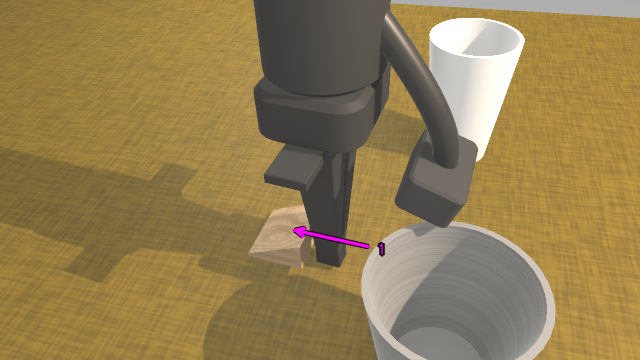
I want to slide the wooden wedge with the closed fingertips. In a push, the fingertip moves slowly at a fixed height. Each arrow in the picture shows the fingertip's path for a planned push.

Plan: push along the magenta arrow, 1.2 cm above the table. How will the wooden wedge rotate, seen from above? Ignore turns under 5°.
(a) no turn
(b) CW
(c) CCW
a
